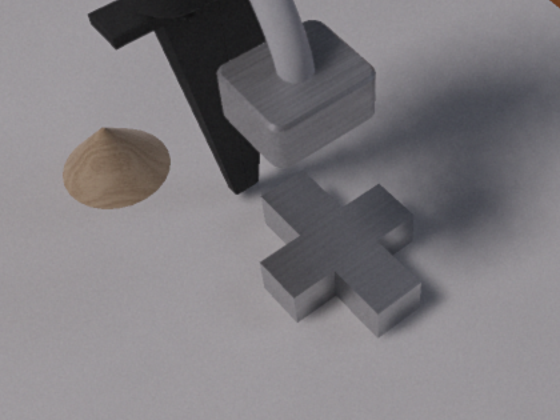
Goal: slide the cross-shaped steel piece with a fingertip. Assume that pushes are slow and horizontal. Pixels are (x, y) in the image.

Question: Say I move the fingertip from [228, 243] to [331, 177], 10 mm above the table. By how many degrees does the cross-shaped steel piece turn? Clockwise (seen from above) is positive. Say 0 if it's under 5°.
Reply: 44

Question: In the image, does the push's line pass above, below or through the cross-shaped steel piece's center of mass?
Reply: Above it

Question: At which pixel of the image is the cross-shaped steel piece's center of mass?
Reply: [339, 251]

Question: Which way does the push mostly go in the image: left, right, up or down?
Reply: right
